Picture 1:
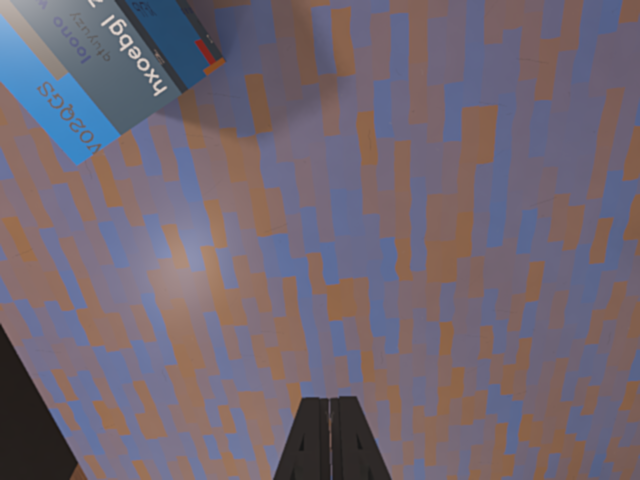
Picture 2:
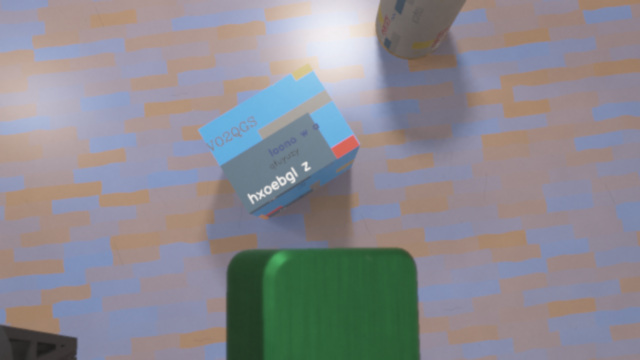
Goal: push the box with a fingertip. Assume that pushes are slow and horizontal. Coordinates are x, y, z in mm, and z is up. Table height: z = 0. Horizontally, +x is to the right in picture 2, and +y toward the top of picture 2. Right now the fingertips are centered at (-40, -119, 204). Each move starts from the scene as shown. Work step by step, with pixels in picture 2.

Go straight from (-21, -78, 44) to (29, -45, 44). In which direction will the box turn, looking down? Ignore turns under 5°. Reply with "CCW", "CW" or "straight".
Center of mass: (284, 150)
Path: (212, 240) to (291, 188)
Looking along the push, its line passes 22 mm right of the center of mass.
Pushing on the right turns it counterclockwise.
Answer: CCW

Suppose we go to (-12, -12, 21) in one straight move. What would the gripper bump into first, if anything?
Path of the gripper's tip: (67, 356) to (234, 144)
Height above the table: 204 mm to 21 mm
After 160 mm, a finger hits the box at (208, 145).
Answer: The box
